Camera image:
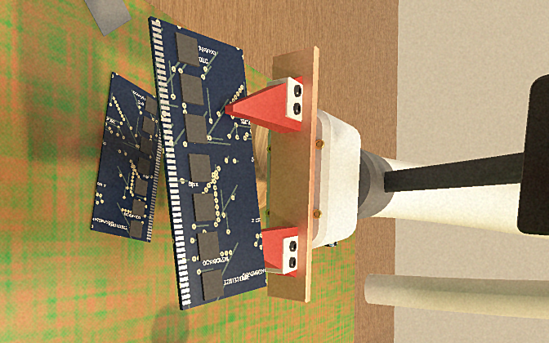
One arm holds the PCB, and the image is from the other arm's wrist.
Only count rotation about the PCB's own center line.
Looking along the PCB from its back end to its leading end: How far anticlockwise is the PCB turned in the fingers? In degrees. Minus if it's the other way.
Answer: -7.8

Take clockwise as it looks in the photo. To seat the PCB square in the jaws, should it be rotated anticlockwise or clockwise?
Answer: Clockwise

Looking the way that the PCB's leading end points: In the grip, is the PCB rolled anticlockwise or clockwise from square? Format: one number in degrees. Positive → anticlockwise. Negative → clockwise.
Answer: -7.8

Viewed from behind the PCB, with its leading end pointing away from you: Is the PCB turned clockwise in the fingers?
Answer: Yes
